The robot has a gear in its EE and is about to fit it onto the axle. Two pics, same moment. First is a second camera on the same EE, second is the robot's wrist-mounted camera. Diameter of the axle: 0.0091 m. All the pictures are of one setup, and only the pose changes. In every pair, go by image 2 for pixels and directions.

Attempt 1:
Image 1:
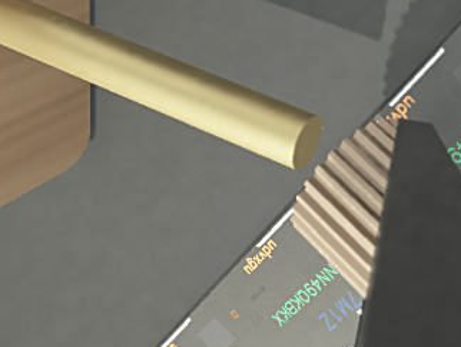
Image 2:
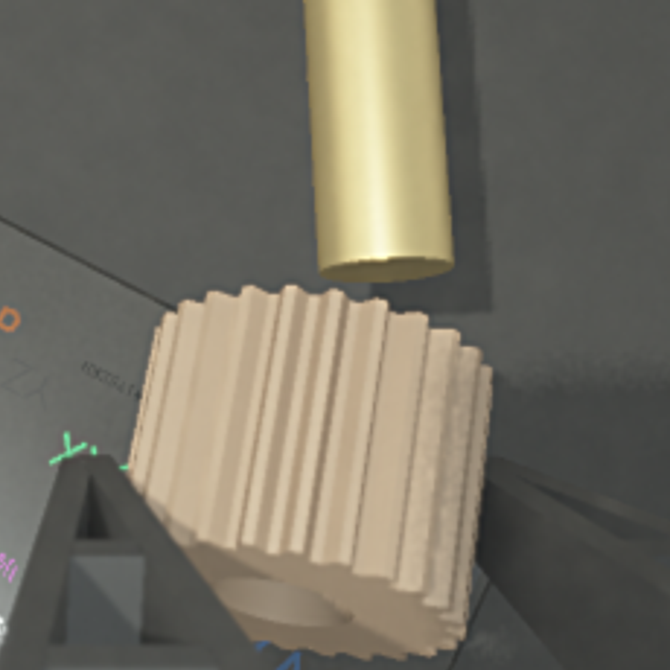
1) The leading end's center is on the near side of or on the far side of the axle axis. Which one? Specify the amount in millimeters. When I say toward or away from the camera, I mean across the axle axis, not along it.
Far side, 1.0 mm
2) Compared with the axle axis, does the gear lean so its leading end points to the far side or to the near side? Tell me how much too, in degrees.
Far side, 17°
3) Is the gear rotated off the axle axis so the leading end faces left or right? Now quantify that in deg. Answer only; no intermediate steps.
Right, 10°
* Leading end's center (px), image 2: [318, 362]
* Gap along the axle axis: 6.3 mm

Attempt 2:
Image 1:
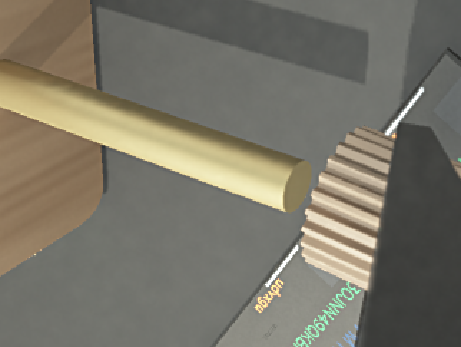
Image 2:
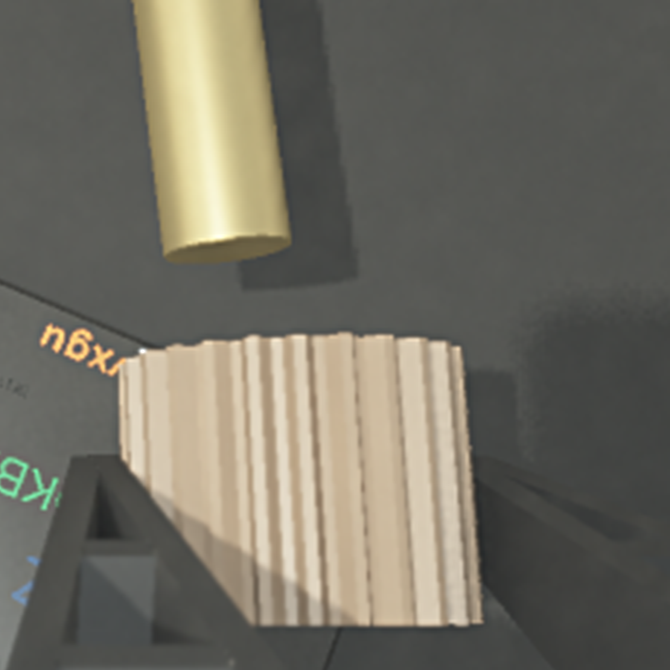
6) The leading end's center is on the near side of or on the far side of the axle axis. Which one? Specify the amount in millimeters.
Near side, 1.0 mm
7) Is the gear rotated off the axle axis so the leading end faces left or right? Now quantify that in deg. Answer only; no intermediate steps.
Right, 4°
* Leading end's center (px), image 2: [285, 361]
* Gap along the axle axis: 8.7 mm

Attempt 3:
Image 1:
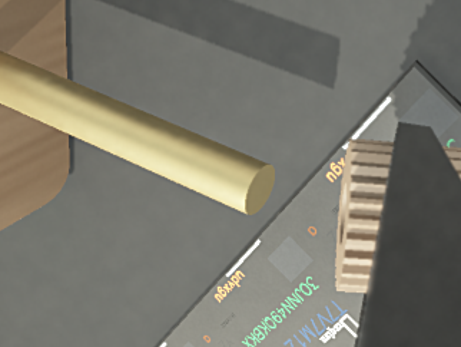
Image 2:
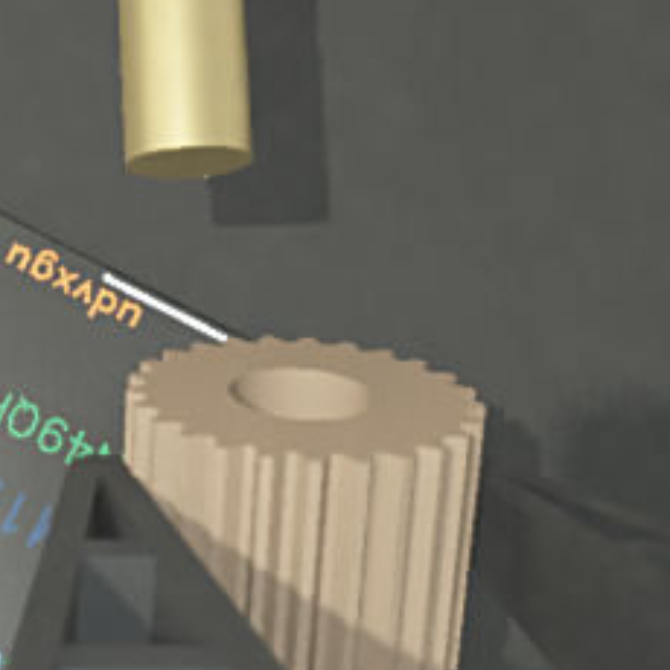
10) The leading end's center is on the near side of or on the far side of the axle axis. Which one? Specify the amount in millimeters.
Near side, 2.7 mm
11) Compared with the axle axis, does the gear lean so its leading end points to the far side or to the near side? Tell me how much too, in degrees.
Near side, 28°
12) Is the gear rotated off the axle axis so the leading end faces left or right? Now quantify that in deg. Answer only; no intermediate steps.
Right, 6°
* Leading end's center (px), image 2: [300, 393]
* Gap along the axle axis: 17.6 mm

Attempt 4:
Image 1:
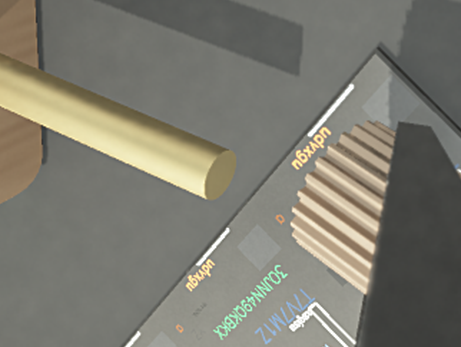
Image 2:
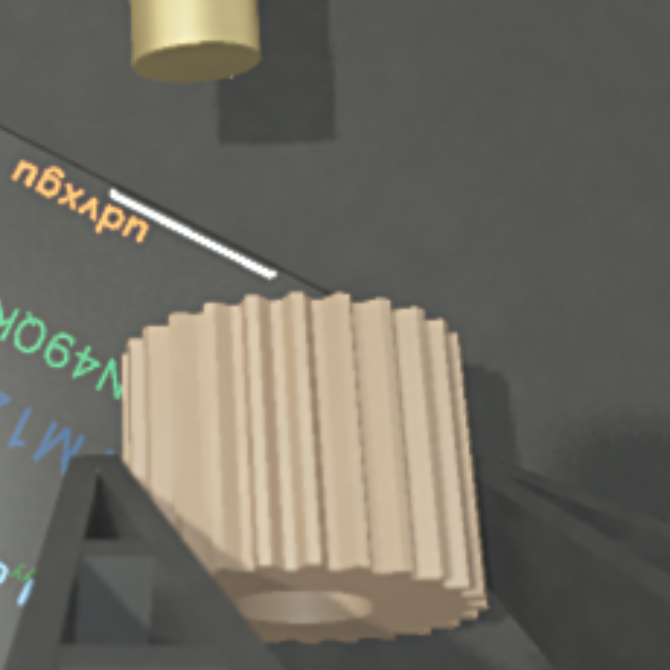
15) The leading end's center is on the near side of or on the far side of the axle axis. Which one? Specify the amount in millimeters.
Far side, 4.2 mm
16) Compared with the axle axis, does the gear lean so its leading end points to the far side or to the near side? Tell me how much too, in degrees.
Far side, 13°
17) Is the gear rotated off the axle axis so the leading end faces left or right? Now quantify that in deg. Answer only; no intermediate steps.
0°
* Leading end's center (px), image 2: [286, 357]
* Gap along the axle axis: 21.4 mm

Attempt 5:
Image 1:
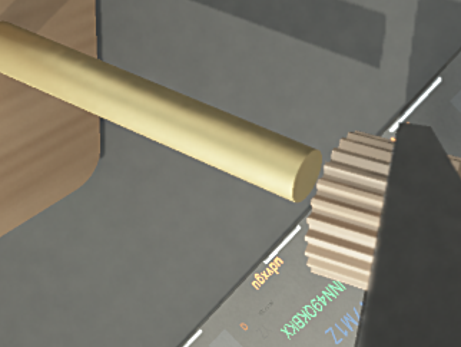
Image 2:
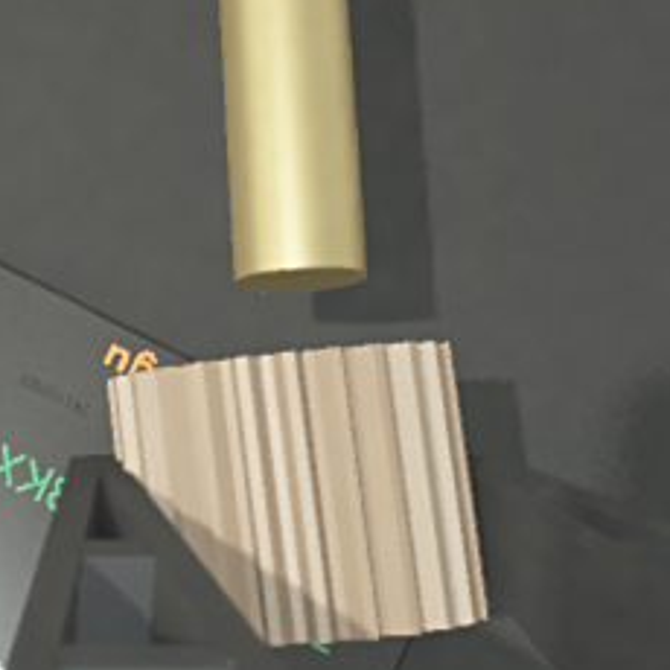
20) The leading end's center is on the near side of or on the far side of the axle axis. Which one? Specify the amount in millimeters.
Near side, 0.7 mm
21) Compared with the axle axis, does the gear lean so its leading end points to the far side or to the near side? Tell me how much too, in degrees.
Near side, 5°
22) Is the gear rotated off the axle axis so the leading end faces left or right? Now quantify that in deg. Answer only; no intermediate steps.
Left, 4°
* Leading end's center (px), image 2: [274, 363]
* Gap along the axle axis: 6.1 mm

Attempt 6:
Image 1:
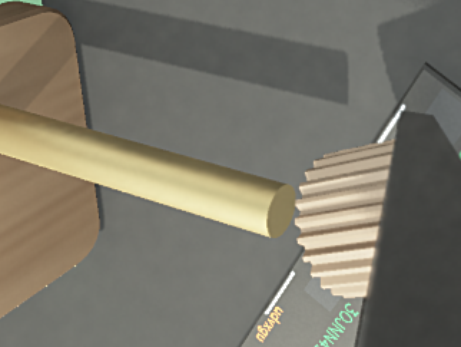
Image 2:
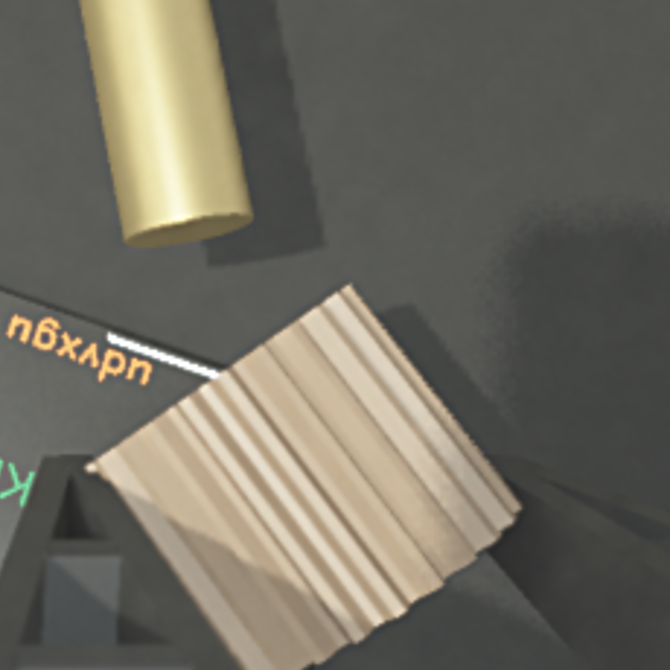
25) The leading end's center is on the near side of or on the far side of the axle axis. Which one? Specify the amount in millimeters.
Far side, 1.4 mm
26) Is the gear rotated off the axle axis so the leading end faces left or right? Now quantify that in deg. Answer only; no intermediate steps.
Left, 25°
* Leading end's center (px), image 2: [210, 381]
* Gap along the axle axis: 10.7 mm
